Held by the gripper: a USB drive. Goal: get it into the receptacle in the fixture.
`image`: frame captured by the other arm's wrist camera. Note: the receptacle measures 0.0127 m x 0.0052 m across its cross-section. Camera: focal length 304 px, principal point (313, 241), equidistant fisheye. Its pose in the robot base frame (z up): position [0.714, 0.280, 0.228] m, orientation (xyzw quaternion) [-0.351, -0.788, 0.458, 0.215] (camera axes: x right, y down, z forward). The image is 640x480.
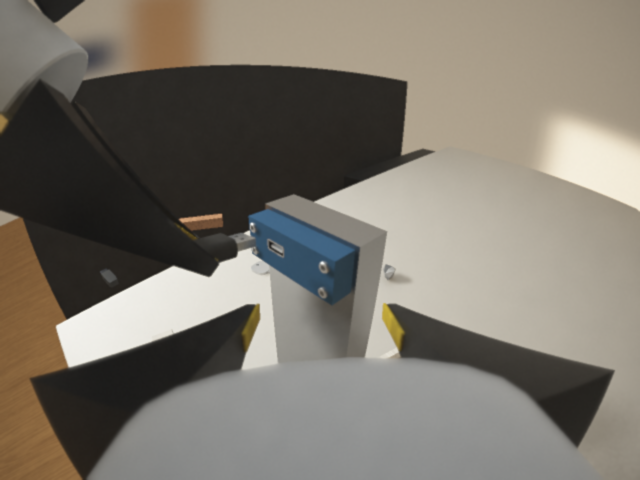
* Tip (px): (249, 239)
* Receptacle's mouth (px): (275, 248)
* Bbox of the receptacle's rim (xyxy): [268, 239, 283, 256]
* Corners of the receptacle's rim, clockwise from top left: (268, 239), (282, 248), (283, 256), (268, 247)
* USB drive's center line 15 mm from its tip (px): (223, 246)
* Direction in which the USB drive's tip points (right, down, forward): [0.69, -0.23, 0.69]
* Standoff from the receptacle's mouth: 17 mm
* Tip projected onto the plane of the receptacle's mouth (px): (275, 228)
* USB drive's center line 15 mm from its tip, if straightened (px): (223, 249)
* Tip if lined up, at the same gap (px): (250, 259)
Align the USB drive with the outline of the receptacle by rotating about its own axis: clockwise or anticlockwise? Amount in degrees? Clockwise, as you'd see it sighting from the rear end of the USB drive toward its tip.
7° clockwise
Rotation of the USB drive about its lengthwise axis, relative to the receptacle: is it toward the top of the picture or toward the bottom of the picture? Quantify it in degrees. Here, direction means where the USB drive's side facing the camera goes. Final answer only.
7° up
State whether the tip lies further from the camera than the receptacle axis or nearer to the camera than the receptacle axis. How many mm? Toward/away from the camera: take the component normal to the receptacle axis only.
7 mm nearer
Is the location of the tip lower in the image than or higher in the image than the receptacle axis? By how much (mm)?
10 mm higher
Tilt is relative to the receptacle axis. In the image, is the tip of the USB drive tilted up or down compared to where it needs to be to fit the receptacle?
down
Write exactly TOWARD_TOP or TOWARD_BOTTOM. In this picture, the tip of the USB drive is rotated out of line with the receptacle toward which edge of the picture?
TOWARD_BOTTOM
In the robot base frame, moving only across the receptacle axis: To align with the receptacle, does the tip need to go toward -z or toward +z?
-z
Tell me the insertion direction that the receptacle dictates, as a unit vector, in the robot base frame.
[-1.00, 0.06, 0.00]
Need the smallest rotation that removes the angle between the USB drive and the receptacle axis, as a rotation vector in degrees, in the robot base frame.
[0, 7, -1]
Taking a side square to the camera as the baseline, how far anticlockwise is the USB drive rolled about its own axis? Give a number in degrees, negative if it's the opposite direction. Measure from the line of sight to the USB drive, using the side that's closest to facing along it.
-22
